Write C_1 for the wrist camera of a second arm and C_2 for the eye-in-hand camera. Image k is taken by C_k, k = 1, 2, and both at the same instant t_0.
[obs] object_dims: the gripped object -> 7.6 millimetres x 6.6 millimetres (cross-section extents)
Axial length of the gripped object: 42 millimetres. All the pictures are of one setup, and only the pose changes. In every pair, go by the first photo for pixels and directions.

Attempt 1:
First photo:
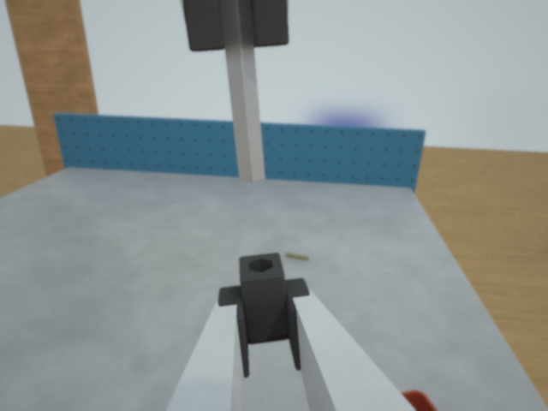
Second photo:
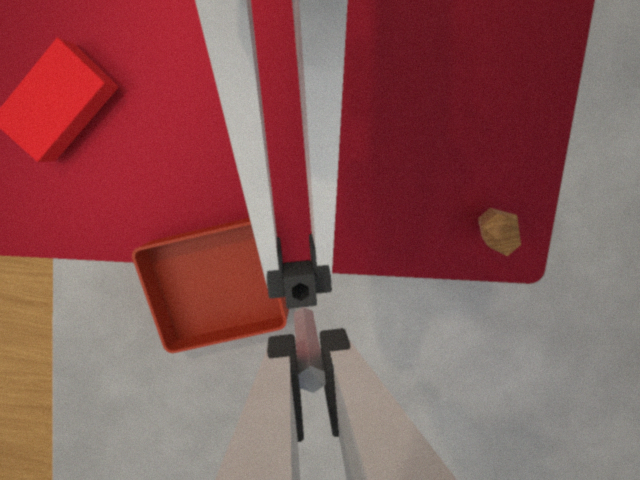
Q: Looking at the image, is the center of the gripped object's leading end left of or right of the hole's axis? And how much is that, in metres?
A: 0.000 m
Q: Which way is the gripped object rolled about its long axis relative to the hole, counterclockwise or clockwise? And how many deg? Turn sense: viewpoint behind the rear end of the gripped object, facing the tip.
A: 0 degrees
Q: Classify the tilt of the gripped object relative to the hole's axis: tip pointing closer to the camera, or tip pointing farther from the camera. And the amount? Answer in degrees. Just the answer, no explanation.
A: 0 degrees
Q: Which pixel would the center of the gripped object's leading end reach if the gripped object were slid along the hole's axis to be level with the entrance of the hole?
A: (260, 265)

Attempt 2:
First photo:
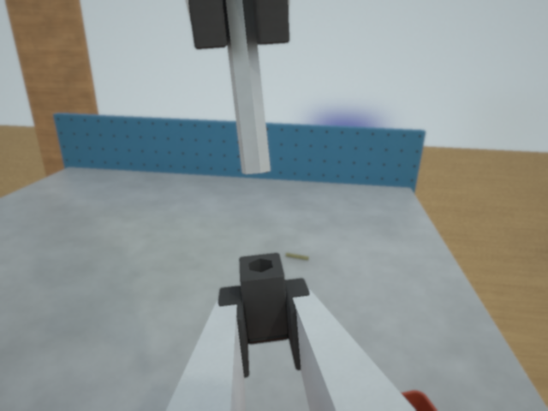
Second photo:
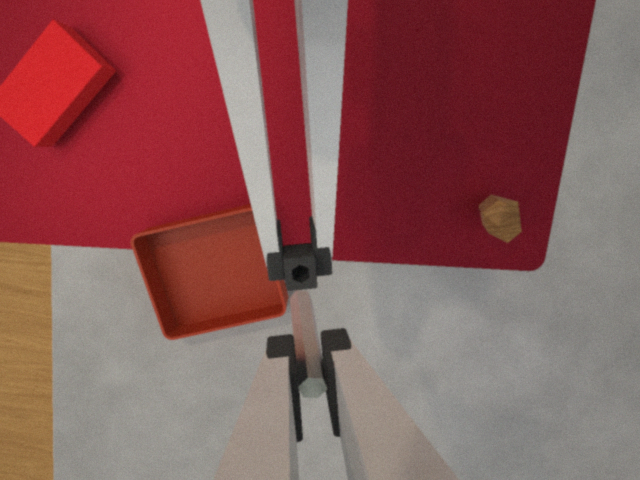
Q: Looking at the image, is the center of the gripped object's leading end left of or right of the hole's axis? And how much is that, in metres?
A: Right, 0.001 m
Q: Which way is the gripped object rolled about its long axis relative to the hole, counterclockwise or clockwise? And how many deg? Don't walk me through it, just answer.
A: Counterclockwise, 15 degrees
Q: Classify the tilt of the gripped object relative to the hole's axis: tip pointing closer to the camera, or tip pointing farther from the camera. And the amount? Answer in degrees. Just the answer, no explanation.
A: Closer, 12 degrees
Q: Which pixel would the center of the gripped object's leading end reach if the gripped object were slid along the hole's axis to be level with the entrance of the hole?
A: (264, 265)

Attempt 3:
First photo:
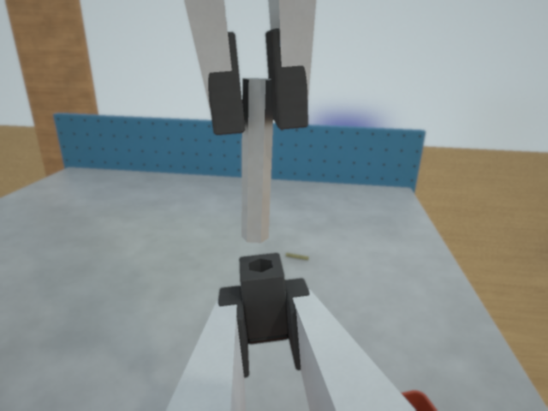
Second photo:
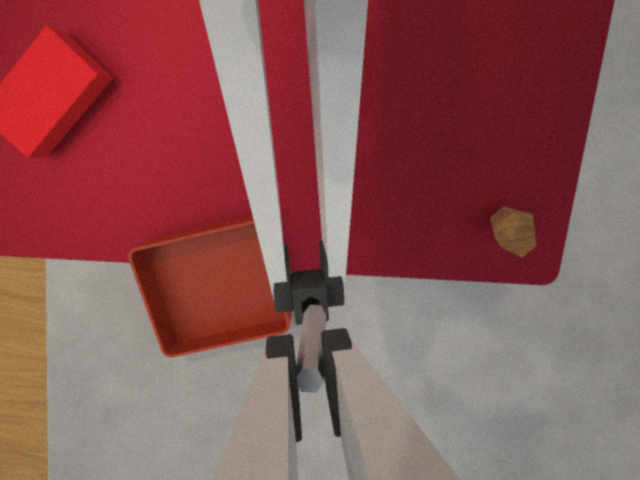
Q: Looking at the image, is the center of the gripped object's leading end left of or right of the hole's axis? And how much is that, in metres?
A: Left, 0.001 m
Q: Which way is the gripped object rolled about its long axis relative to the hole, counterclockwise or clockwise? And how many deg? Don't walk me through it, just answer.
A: Counterclockwise, 22 degrees
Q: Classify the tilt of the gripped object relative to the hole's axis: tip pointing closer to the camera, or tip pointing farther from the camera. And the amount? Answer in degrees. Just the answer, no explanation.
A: 0 degrees
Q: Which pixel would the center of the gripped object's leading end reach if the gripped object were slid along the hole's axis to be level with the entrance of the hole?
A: (258, 267)

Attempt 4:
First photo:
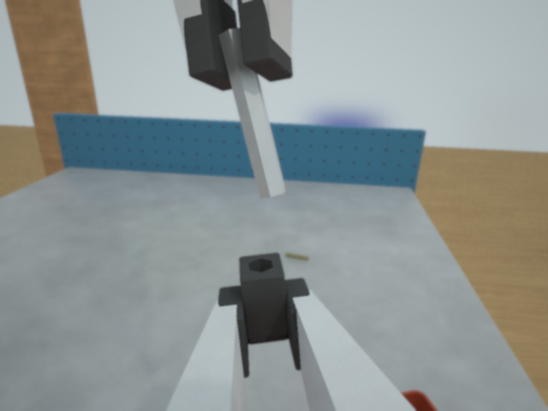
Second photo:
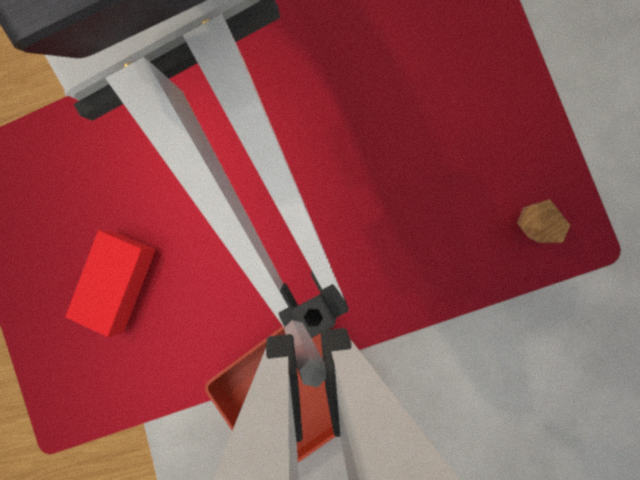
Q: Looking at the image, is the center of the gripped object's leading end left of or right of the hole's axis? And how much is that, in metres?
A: Right, 0.005 m
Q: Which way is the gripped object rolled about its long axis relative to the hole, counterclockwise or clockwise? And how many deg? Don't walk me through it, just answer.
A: Clockwise, 14 degrees
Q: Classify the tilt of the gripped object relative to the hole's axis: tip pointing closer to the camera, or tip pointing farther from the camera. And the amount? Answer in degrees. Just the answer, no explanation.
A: Closer, 13 degrees
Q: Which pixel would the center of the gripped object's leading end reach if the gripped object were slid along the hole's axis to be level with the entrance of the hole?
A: (278, 263)

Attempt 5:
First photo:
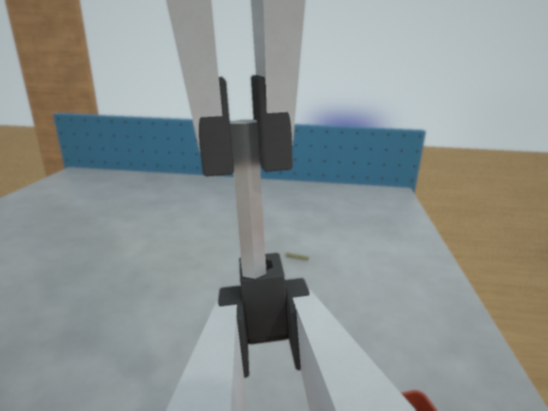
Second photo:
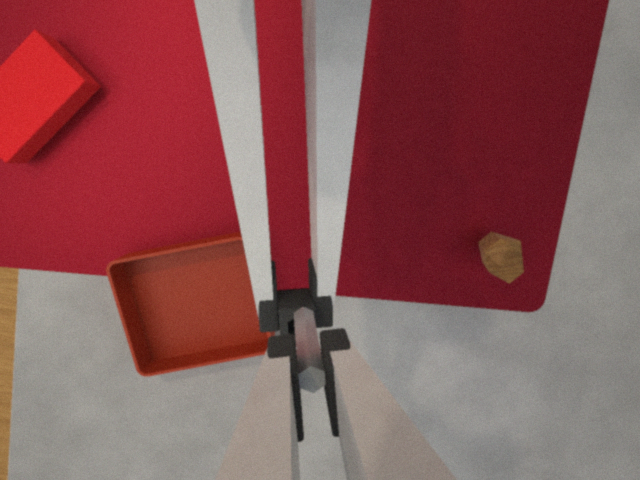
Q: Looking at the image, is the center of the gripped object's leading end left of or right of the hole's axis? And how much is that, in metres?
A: Left, 0.002 m
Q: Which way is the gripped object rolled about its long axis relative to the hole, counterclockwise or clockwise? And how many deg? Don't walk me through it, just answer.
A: Counterclockwise, 3 degrees
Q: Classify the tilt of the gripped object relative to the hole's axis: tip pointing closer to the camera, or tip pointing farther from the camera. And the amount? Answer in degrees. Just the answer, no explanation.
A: Closer, 1 degree
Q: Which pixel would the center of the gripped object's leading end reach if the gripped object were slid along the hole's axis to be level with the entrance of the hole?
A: (253, 272)
